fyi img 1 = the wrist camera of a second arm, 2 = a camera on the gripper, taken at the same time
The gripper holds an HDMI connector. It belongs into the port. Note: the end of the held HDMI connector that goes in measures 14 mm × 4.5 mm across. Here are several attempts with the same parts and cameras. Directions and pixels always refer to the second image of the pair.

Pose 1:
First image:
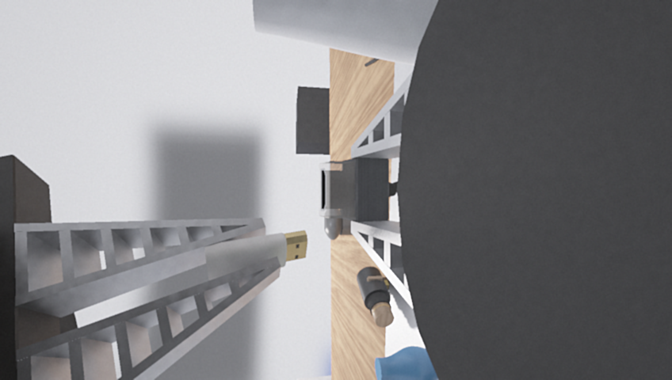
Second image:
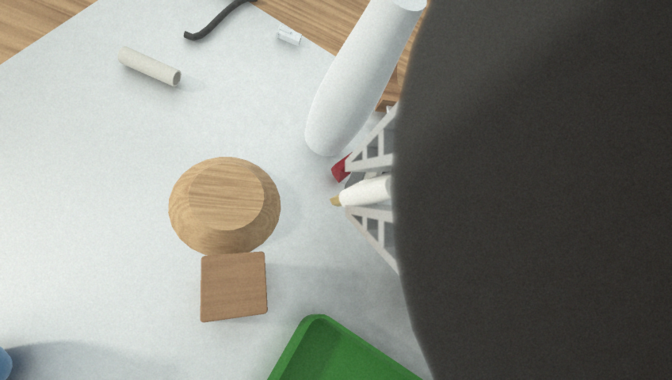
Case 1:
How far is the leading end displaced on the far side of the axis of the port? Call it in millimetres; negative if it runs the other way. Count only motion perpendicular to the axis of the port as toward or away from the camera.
-28.4
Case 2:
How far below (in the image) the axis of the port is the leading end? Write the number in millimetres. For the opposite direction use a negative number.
1.8
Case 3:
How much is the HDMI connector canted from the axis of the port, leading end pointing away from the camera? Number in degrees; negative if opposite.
5
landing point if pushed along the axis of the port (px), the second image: (342, 198)
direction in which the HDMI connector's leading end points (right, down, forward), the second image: [-0.46, 0.15, 0.88]

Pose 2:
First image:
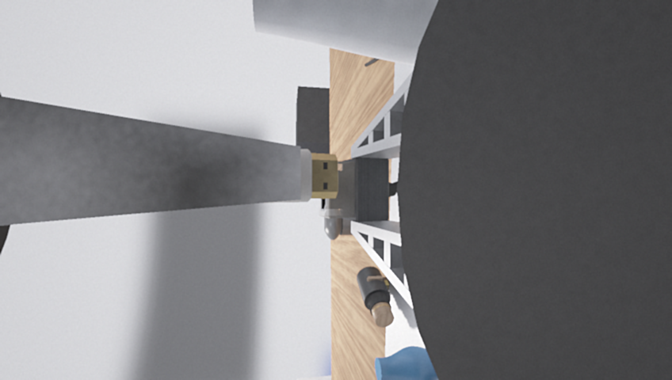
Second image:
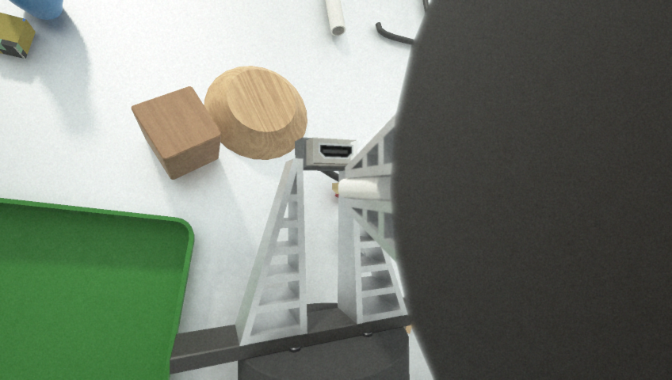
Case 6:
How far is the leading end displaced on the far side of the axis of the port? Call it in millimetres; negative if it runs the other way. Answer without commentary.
1.8
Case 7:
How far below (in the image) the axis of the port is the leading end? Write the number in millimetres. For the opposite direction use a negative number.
16.0
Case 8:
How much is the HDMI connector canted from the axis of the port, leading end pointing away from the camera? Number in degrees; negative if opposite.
0
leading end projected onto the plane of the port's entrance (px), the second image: (345, 188)
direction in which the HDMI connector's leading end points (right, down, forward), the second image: [-0.38, 0.00, 0.93]

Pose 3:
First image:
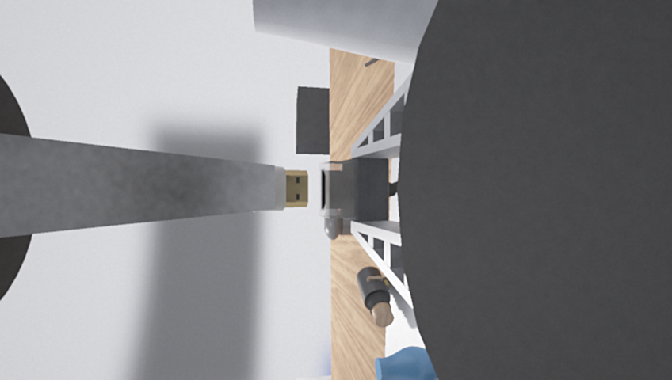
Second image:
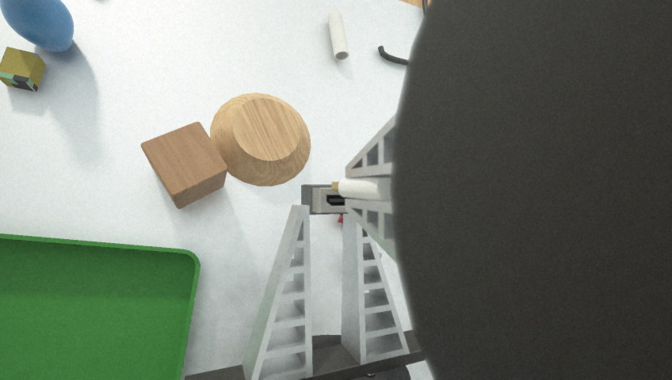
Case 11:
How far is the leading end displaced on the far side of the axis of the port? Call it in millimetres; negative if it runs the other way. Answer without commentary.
0.1
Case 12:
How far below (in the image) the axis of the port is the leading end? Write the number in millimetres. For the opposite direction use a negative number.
-5.6
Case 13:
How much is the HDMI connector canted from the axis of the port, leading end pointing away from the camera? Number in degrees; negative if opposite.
0
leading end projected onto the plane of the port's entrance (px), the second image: (342, 187)
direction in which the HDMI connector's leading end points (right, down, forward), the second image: [-0.38, -0.02, 0.93]

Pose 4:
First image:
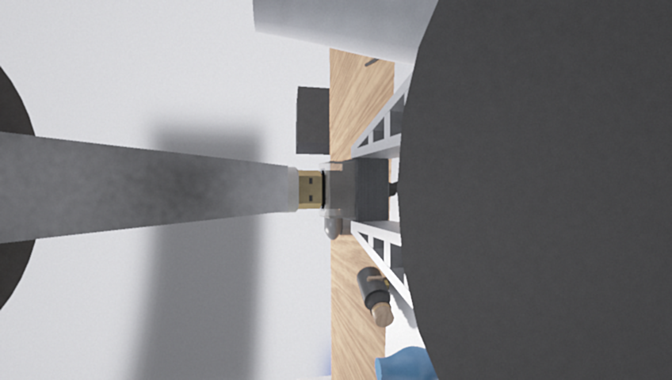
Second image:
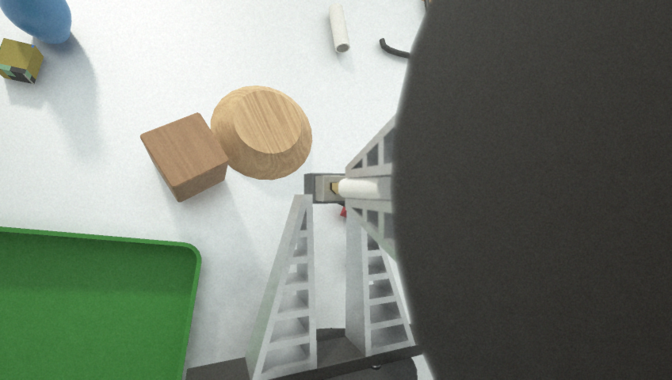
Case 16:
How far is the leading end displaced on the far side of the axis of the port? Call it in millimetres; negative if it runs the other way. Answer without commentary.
0.0
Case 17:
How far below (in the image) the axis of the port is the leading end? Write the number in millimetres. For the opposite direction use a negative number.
0.0
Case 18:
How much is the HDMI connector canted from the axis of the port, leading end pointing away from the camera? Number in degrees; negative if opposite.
0
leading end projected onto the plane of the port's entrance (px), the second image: (345, 188)
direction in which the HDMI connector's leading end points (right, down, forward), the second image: [-0.38, 0.00, 0.93]

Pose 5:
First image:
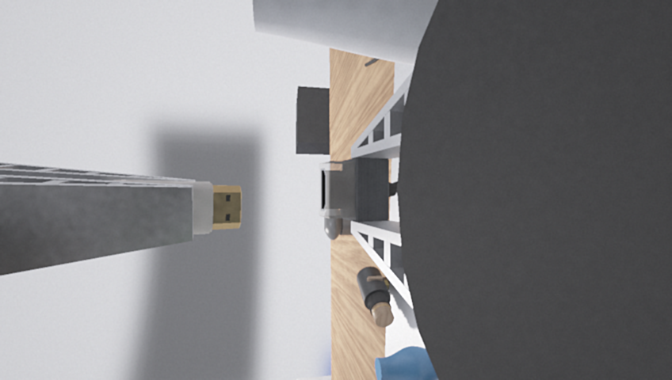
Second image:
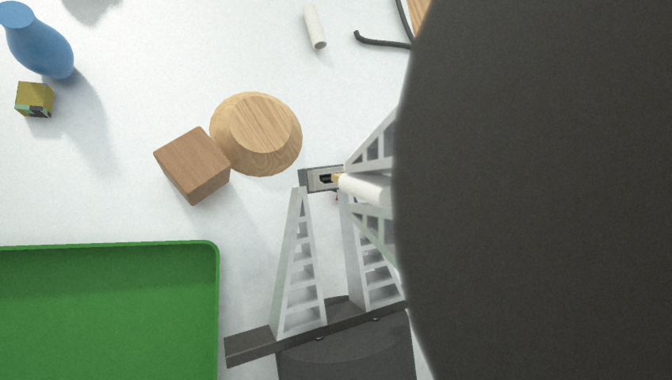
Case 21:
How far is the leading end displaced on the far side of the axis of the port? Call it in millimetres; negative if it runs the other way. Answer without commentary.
-5.7
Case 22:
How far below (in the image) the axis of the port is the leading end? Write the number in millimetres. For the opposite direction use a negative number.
0.4
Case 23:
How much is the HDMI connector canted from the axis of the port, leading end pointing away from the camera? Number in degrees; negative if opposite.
-1
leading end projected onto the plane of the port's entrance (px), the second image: (322, 179)
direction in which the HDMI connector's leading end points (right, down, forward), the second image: [-0.40, -0.19, 0.90]

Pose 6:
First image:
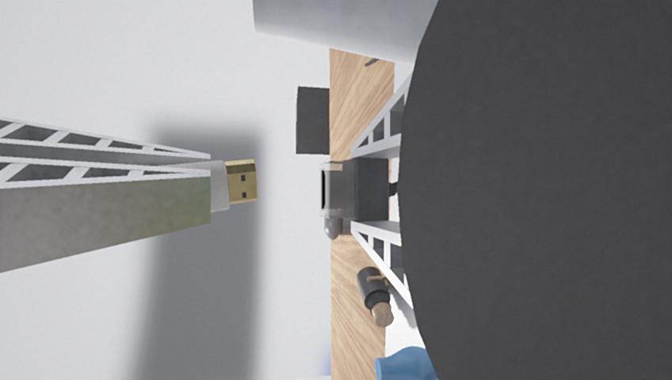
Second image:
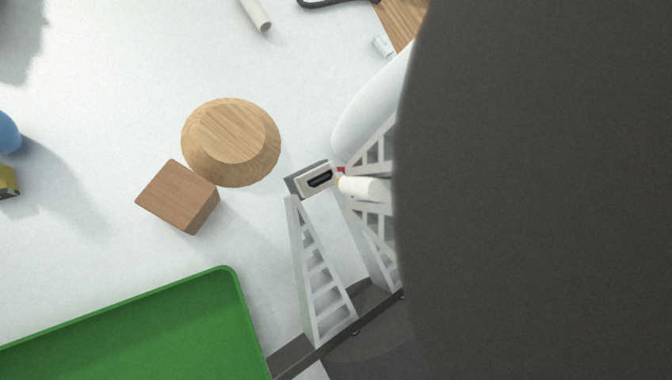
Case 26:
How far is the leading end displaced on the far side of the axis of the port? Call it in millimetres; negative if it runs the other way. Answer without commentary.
4.1
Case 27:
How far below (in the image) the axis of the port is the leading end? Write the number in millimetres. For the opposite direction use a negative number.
3.0
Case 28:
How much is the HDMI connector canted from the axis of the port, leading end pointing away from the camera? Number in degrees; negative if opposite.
7
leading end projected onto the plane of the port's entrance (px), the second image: (328, 184)
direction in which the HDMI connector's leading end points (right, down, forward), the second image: [-0.27, -0.08, 0.96]
